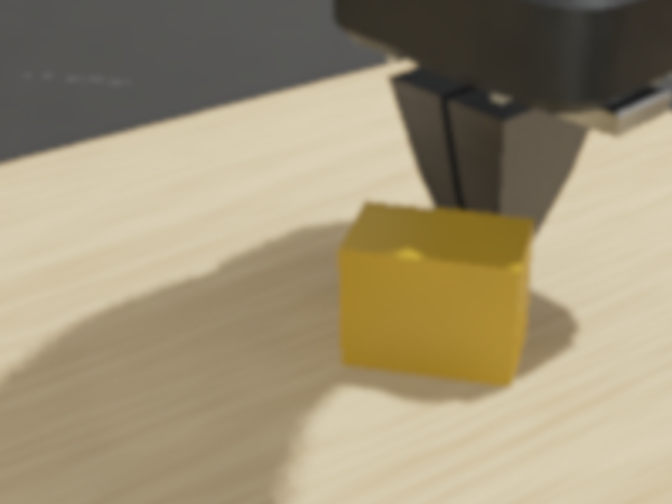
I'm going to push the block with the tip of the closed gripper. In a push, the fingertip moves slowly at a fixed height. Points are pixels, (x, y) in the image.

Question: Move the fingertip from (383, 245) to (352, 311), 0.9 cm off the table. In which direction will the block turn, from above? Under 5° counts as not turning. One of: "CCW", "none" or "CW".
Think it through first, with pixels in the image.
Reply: In the image, it goes mostly down.
The center of mass is at (437, 292). Projected to the push's height, it's at (436, 318).
The push's line passes left of the center of mass.
Pushing down, left of the center of mass, turns it counterclockwise.
Answer: CCW
